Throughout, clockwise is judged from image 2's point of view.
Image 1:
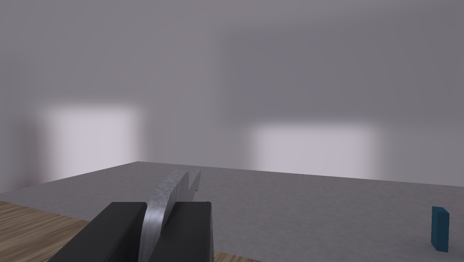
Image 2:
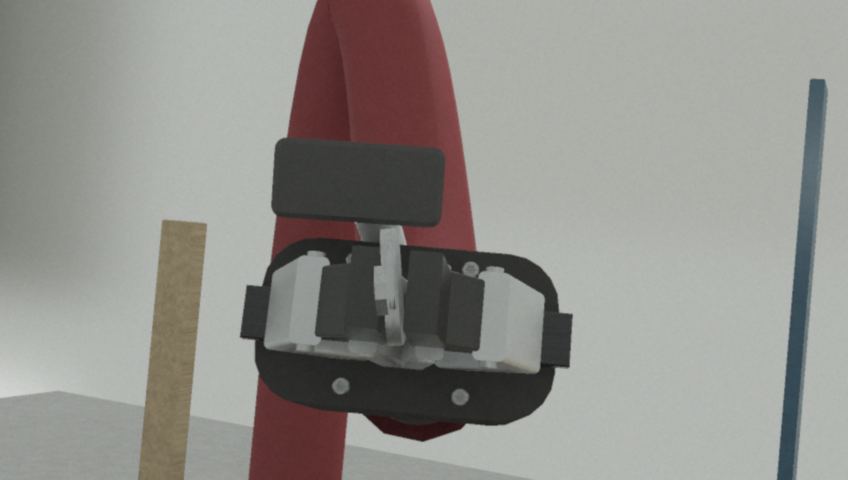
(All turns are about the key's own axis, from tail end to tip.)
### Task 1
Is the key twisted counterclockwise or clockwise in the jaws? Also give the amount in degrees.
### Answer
counterclockwise, 9°
